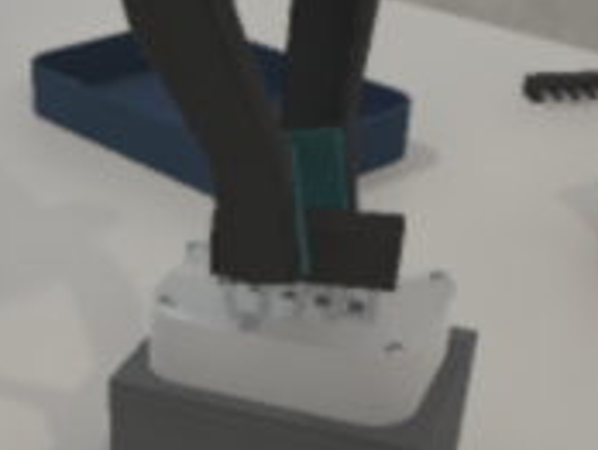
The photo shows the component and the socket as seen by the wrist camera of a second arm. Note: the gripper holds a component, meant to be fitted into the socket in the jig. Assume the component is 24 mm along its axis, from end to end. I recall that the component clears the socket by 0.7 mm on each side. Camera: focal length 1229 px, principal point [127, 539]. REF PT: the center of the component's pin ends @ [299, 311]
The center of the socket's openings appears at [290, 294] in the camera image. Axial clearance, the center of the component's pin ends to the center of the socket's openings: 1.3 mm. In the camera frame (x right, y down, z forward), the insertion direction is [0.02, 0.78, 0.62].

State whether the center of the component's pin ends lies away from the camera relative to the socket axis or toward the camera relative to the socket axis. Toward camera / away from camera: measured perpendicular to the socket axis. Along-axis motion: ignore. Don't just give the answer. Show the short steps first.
Bottom at [299, 311], socket at [290, 294]
Gap along the axis ≈ 1.3 mm
Pushed straight in, it lands at [298, 317]
Its miss has a component of 22.5 px toward the camera
Scale that way ≈ 2.02 px/mm
Offset = 22.5 / 2.02 = 11.1 mm
Answer: Toward

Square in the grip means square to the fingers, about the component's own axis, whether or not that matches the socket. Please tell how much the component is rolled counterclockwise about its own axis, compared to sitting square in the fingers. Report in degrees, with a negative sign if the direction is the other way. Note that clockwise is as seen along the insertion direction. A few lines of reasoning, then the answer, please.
Across its bottom, its midline runs from [224, 304] to [375, 319]
Square in the fingers, that would run from [235, 288] to [365, 336]
So it's rolled about 26° counterclockwise
Answer: 26

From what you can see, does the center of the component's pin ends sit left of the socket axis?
No

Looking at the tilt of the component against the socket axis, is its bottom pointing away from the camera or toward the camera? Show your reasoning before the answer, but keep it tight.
Bottom at [299, 311]
20 mm back along its center line: [306, 232]
If it were straight, that would be at [305, 229]
The difference has a component of 3.1 px toward the camera
At about 1.95 px/mm, that's 3.1 / 1.95 = 1.6 mm
Its rear end leans asin(1.6 / 20) = 5° that way, so its bottom points away from the camera
Answer: Away

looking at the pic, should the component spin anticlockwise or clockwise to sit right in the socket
clockwise

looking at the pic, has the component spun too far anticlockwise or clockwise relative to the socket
anticlockwise
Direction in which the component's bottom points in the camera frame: [0.01, 0.73, 0.68]
